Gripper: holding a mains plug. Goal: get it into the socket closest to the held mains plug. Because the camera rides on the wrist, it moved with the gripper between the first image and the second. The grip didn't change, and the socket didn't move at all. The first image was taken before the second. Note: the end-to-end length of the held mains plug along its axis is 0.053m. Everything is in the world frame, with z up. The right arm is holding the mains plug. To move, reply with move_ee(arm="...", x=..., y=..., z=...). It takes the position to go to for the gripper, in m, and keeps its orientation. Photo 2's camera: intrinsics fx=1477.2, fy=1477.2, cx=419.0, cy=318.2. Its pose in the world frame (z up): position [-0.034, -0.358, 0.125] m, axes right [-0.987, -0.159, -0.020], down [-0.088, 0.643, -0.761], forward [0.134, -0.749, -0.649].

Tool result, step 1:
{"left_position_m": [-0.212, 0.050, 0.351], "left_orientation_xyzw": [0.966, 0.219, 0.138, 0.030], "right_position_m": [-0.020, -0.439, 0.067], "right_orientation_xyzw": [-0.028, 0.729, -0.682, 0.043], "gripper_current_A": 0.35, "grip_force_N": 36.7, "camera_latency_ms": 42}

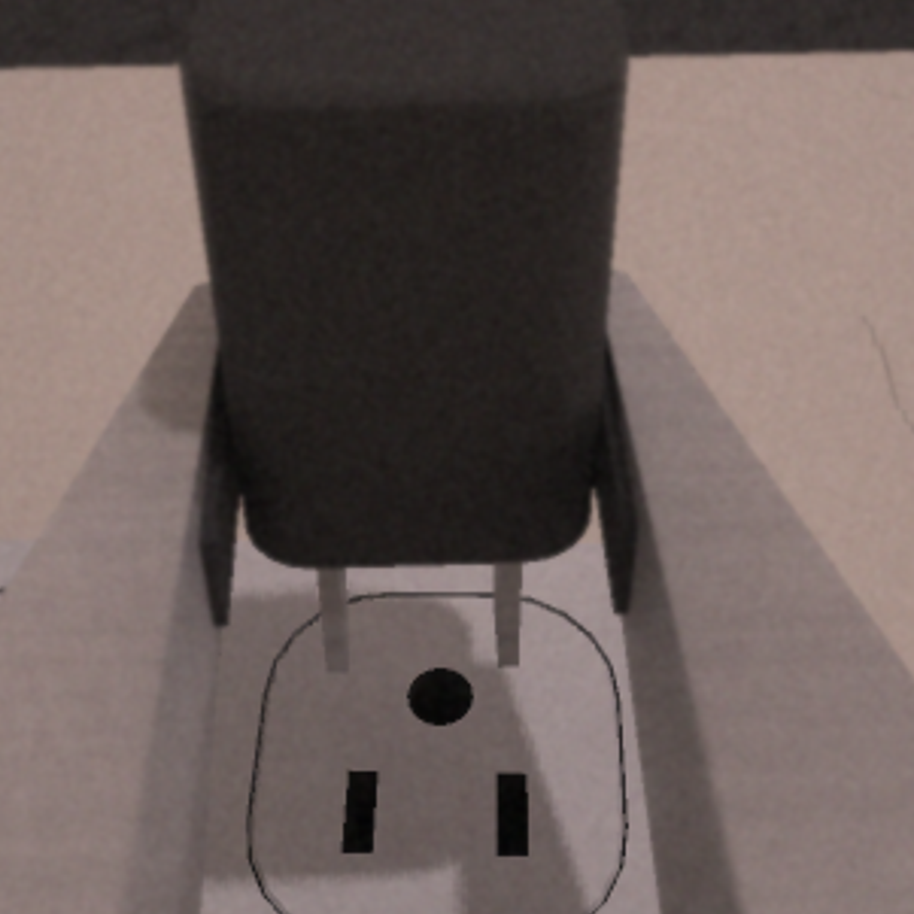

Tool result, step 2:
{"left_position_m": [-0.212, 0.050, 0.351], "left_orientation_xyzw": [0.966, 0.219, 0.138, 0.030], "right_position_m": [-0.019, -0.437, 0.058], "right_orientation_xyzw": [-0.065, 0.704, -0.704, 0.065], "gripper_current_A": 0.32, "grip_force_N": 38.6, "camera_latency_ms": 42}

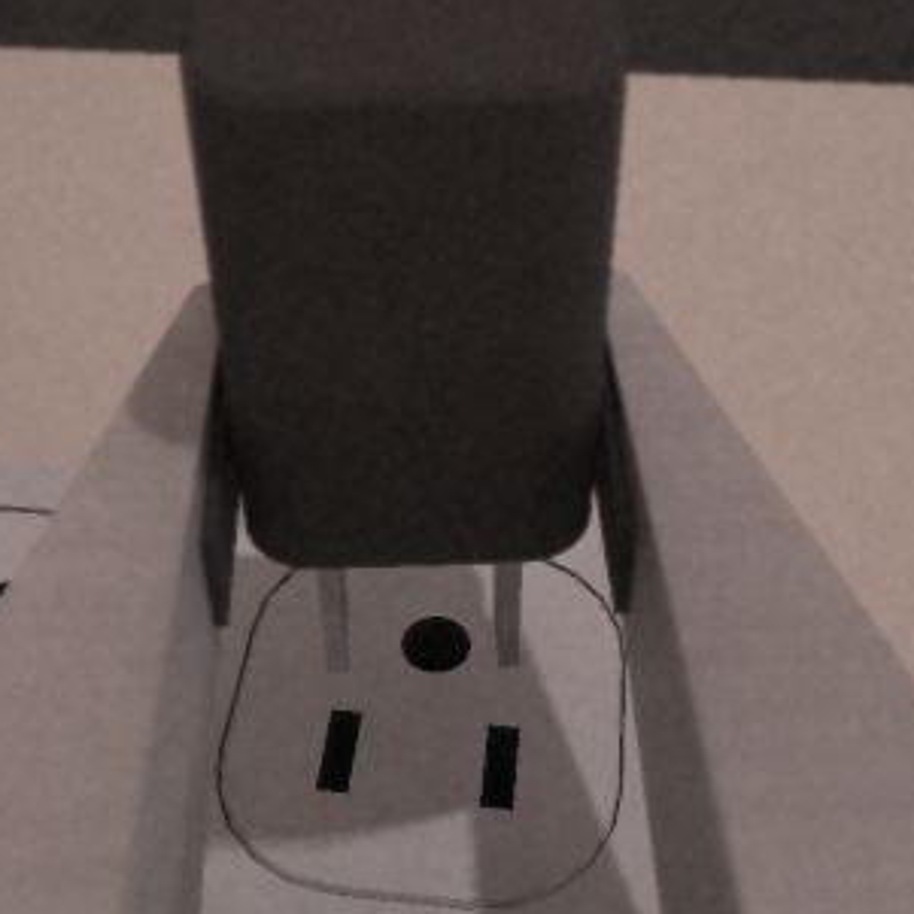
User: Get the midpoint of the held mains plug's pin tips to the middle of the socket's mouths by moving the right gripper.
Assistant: move_ee(arm="right", x=-0.020, y=-0.433, z=0.048)
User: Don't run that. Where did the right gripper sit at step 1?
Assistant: [-0.020, -0.439, 0.067]
